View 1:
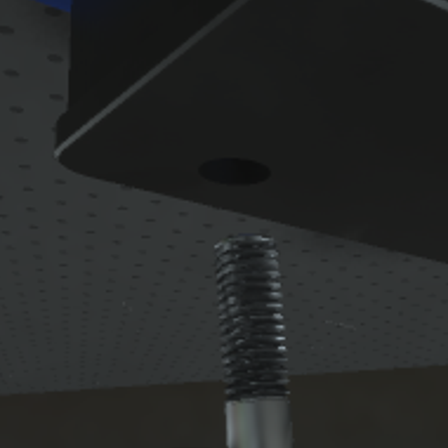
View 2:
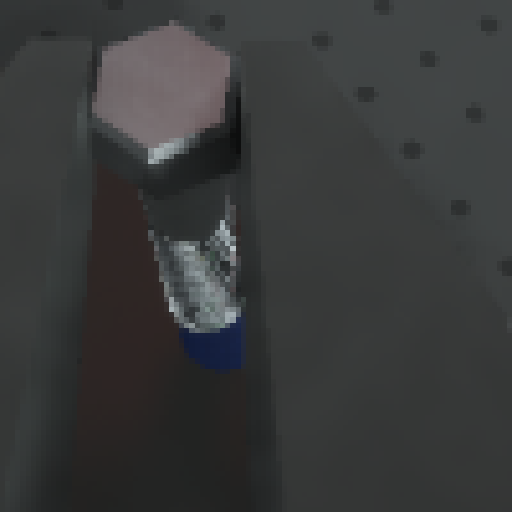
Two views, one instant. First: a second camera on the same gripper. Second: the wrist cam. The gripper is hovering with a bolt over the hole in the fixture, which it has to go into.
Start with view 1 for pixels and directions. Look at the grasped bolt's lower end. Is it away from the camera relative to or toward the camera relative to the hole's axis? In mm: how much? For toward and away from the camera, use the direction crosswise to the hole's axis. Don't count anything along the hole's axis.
0.6 mm toward

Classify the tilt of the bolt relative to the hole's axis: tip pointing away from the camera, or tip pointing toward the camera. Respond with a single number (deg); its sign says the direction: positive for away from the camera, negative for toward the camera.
0

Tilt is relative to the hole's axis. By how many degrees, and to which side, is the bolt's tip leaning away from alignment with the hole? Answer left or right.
6 degrees, left

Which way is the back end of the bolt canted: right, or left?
It's canted right.
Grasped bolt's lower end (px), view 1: (245, 243)
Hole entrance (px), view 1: (234, 172)
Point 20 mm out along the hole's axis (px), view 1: (229, 337)
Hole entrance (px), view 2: (222, 331)
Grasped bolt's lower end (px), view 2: (207, 297)
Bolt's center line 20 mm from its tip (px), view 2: (186, 199)
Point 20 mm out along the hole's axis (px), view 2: (225, 238)
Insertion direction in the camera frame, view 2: [0.01, 0.55, 0.83]
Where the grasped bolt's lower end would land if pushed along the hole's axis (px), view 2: (206, 335)
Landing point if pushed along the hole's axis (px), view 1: (248, 170)
